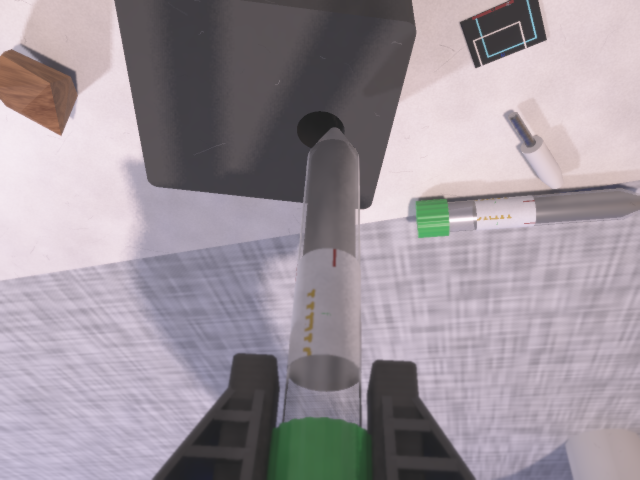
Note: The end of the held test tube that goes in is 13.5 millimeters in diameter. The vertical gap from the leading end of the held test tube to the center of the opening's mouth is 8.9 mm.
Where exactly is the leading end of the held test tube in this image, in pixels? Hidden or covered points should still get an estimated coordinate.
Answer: (334, 132)
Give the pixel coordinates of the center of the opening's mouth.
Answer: (320, 131)
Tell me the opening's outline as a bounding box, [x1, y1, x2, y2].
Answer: [296, 111, 344, 150]
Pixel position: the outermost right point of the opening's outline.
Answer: (344, 132)
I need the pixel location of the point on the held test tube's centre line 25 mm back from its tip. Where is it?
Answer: (331, 193)
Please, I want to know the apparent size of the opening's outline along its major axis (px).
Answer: 48
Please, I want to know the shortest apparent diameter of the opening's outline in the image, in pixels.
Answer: 38
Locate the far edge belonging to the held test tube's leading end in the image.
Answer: (334, 137)
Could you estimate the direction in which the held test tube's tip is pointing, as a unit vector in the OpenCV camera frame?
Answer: [0.04, -0.73, 0.68]
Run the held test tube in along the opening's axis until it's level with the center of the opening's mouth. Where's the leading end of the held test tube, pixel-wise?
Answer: (335, 113)
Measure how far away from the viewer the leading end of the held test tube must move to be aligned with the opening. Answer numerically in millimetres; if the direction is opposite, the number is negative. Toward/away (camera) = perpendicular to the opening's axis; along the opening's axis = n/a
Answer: 6.7
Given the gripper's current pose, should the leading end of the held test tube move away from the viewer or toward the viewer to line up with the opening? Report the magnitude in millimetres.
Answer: 6.7 mm away
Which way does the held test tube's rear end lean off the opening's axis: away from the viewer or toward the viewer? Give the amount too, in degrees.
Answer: 2° toward
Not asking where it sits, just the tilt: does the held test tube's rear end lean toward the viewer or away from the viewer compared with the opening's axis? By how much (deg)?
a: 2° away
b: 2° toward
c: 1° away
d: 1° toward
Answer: b
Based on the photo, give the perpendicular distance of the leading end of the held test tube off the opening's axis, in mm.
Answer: 7.8
